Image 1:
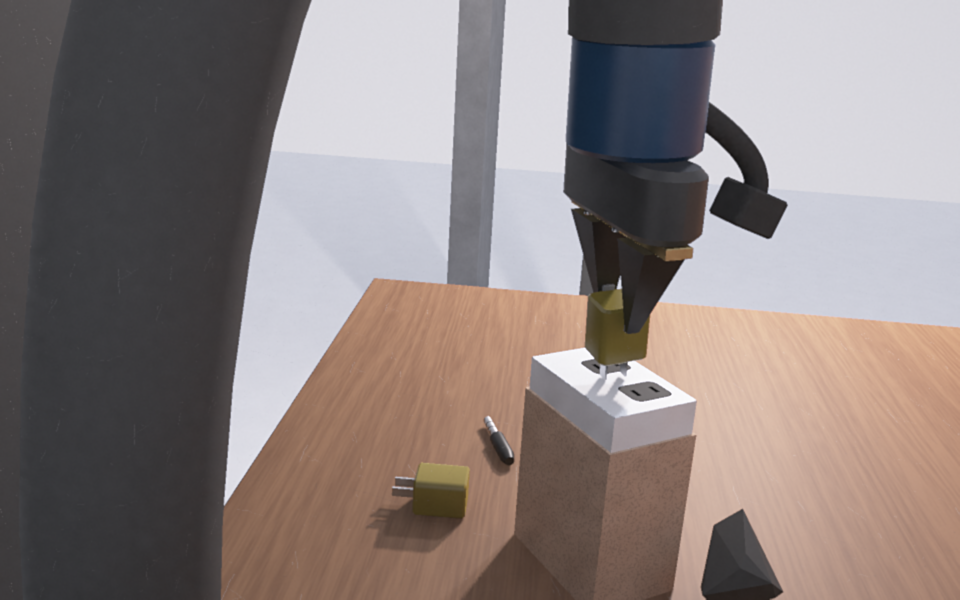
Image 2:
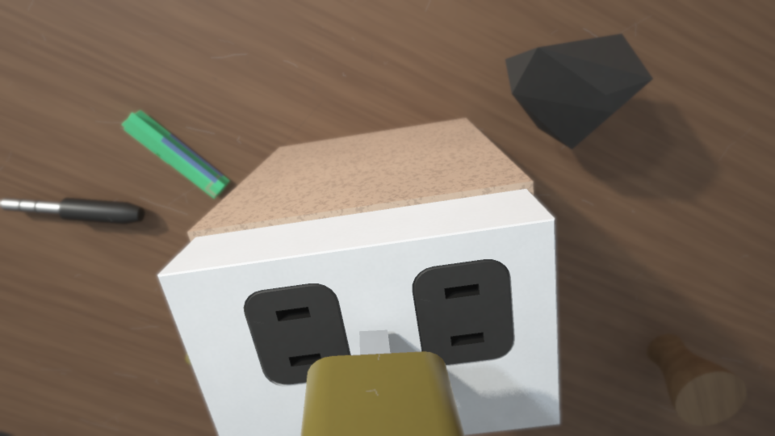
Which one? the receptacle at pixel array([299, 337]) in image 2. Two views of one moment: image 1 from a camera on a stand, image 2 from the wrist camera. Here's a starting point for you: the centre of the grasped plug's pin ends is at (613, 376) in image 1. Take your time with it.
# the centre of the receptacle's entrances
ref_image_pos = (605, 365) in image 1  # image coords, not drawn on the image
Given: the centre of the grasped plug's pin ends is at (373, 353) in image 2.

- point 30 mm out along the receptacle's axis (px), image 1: (611, 318)
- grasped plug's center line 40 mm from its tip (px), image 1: (618, 314)
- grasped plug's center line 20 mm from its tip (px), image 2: (378, 427)
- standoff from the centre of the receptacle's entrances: 0.9 mm
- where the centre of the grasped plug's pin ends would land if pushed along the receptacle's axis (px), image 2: (373, 351)
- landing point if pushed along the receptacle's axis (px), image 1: (613, 377)
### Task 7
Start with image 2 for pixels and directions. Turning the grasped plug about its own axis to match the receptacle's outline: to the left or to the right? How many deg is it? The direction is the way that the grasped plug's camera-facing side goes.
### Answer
left, 9°
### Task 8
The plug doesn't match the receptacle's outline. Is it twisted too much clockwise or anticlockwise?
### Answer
clockwise
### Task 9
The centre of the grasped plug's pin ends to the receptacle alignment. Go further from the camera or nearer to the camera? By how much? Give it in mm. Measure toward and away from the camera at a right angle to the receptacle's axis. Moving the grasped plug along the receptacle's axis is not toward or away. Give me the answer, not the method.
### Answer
nearer, 0.6 mm
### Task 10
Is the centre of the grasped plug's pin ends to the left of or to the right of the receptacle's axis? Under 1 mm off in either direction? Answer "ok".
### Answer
right
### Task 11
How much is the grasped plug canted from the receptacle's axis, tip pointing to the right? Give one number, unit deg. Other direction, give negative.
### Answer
-5
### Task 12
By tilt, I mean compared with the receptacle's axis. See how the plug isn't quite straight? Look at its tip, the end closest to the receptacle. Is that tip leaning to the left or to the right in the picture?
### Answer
Left
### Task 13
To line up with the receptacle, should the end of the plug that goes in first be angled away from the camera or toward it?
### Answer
away
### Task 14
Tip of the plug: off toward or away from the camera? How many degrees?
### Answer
Toward, 4°
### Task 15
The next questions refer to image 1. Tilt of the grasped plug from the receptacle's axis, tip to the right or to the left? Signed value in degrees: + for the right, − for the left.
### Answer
2
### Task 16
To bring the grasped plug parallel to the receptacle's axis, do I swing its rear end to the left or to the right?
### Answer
right
